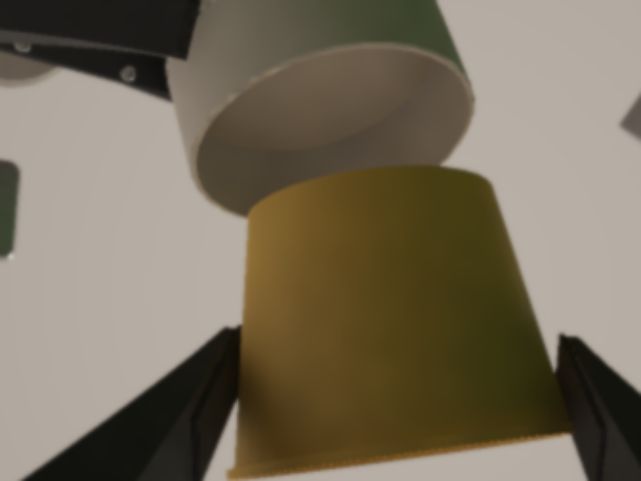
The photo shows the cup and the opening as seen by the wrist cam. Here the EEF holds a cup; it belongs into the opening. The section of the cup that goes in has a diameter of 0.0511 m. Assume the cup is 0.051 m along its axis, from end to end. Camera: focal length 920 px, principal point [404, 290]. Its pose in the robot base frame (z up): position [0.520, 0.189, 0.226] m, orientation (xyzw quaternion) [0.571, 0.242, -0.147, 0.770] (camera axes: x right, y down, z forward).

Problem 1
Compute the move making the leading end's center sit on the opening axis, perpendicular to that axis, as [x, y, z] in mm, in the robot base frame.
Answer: [-4.1, 3.8, -0.1]
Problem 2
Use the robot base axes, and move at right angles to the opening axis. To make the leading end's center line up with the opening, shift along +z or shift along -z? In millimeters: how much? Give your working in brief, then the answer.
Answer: Move right ≈ -2.8 mm, along [0.64, -0.06, -0.76]
Move farther from the camera ≈ -4.9 mm, along [0.48, -0.75, 0.46]
z: -2.8 × -0.76 + -4.9 × 0.46 = -0.1 mm
Answer: 0.1 mm -z
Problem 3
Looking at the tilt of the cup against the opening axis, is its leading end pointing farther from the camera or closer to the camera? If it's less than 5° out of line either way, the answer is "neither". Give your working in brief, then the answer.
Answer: If it were straight, the cup would be seen about 61° from end-on
It's seen about 74° from end-on
Its tail end leans 74 - 61 = 13° farther from the camera, so its leading end points closer to the camera
Answer: closer
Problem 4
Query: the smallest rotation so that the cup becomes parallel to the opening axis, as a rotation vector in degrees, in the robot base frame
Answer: [-13, 8, 5]
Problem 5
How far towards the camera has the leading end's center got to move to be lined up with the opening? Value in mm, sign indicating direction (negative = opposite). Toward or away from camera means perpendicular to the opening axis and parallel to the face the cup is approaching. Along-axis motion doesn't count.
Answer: 4.9
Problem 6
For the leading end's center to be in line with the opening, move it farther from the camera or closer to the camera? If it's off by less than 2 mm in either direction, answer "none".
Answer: closer
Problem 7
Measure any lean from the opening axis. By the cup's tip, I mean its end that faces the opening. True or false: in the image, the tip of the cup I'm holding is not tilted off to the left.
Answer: True
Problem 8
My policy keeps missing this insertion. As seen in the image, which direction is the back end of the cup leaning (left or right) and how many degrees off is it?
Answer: Left, 10 degrees
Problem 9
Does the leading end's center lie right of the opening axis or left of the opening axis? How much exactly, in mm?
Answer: 2.8 mm right
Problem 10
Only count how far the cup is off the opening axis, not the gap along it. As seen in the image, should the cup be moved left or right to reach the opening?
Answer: Left
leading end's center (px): [371, 208]
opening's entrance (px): [336, 145]
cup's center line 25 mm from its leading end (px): [387, 326]
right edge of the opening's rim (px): [469, 102]
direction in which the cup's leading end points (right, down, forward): [-0.13, -0.97, 0.19]
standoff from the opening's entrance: 14.1 mm
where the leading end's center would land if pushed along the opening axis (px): [353, 153]
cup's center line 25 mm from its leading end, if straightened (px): [406, 314]
